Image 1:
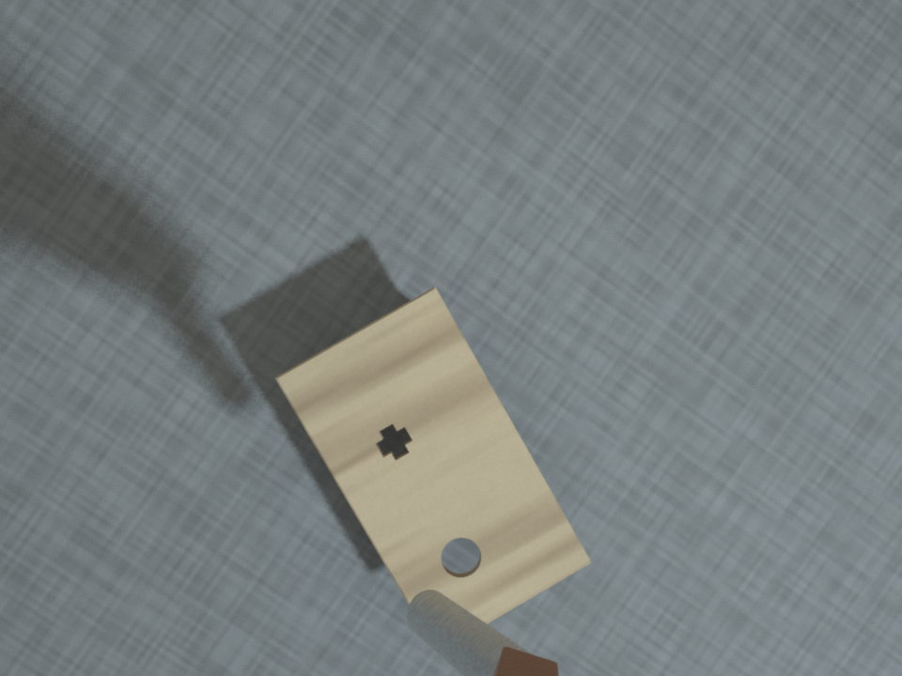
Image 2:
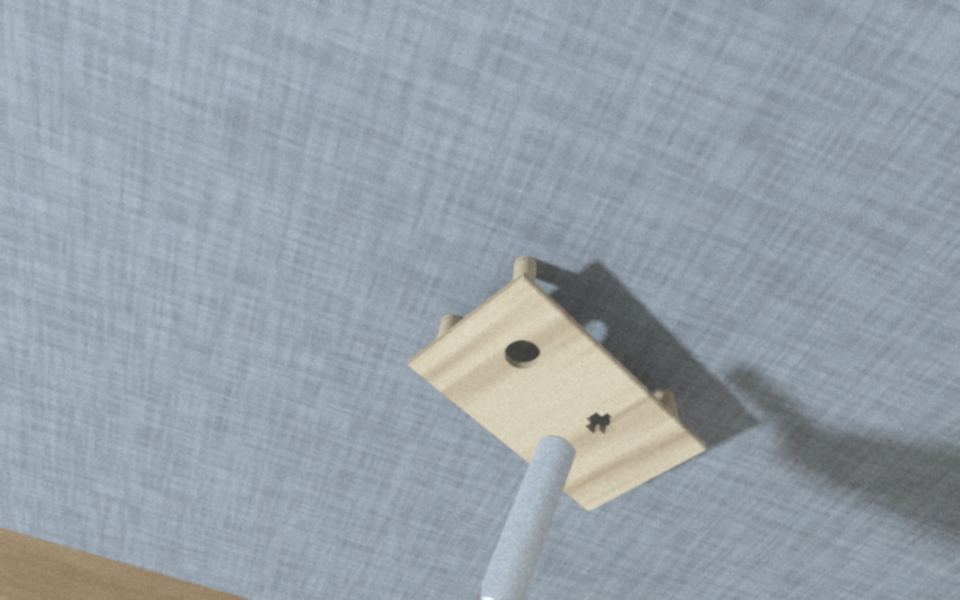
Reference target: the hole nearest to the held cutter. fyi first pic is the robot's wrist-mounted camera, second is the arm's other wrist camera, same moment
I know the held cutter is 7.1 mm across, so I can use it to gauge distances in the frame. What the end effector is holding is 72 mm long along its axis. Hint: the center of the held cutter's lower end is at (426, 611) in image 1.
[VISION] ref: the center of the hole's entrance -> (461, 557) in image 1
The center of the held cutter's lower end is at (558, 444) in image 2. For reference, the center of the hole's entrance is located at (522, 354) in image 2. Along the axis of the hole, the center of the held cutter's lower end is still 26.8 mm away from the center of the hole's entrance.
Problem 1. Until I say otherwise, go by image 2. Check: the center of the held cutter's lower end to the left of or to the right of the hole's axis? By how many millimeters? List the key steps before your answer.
Leading end at (558, 444), hole at (522, 354)
Gap along the axis ≈ 26.8 mm
Pushed straight in, it lands at (558, 354)
Its miss has a component of 35.7 px to the right
Scale that way ≈ 4.61 px/mm
Offset = 35.7 / 4.61 = 7.7 mm
Answer: right, 7.7 mm
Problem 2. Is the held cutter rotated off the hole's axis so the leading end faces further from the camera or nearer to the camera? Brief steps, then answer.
If it were straight, the held cutter would be seen about 46° from end-on
It's seen about 59° from end-on
Its rear end leans 59 - 46 = 13° further from the camera, so its leading end points nearer to the camera
Answer: nearer
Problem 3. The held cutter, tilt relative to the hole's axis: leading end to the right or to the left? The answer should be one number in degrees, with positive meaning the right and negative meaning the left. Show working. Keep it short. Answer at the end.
Leading end at (558, 444)
20 mm back along its center line: (521, 542)
If it were straight, that would be at (558, 535)
The difference has a component of 36.7 px to the left
At about 6.16 px/mm, that's 36.7 / 6.16 = 6.0 mm
Its rear end leans asin(6.0 / 20) = 17° that way, so its leading end points to the right
Answer: +17
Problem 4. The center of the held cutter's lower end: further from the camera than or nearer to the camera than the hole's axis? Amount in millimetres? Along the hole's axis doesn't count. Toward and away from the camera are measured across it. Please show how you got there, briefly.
Image 2: leading end at (558, 444), hole at (522, 354)
Image 1: leading end at (426, 611), hole at (461, 557)
Let g be the gap along the axis, d the offset away from image 2's camera, and s the offset to the right in image 2
s ≈ 7.7 mm
In image 2 it looks 16.1 mm out along the axis: 0.62 g + 0.78 d - 0.03 s = 16.1
In image 1 it looks 6.7 mm out along the axis: 0.35 g - 0.84 d - 0.41 s = 6.7
Solving: g = 27.0 mm, d = -0.5 mm
Answer: nearer, 0.5 mm
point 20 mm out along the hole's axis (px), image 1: (470, 600)
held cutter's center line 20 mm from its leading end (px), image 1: (482, 655)
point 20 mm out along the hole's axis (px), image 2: (518, 418)
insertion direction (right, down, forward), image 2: [0.09, -0.56, 0.83]
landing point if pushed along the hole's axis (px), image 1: (422, 551)
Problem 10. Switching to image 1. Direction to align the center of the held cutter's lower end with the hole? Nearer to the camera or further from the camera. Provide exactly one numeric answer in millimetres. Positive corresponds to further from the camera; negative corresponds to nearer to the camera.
+2.5
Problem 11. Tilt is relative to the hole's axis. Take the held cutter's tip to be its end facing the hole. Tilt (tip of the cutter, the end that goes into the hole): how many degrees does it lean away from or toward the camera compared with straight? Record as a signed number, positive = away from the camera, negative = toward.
5°
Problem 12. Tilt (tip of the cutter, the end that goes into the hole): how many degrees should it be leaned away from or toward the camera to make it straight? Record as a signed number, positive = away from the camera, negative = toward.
-5°
